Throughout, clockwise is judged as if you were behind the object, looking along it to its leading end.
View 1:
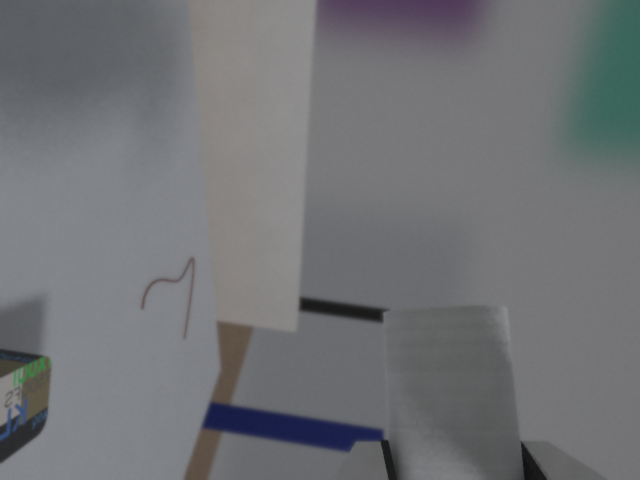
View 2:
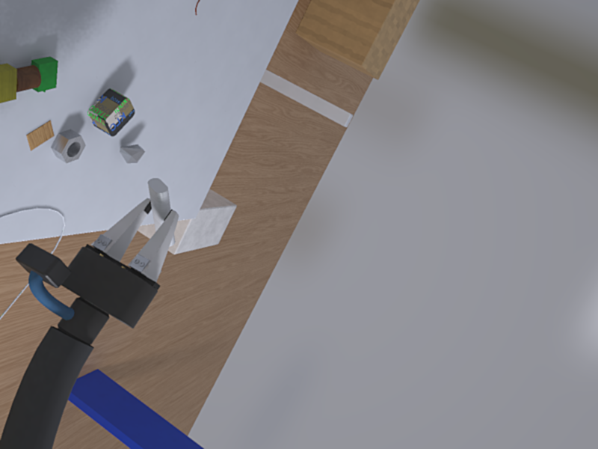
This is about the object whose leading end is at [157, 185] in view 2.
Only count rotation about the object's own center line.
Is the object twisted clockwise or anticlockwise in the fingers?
Anticlockwise
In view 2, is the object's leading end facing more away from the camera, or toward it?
Toward
